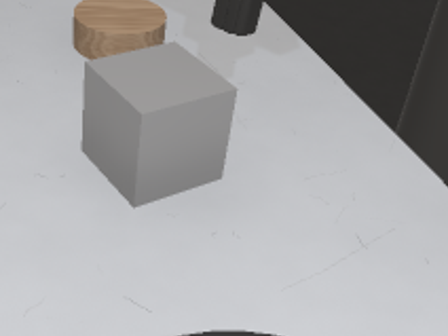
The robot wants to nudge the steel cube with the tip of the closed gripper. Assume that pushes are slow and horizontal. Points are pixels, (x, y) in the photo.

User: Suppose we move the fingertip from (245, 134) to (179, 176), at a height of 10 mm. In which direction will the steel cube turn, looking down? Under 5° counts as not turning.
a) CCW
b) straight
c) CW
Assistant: c
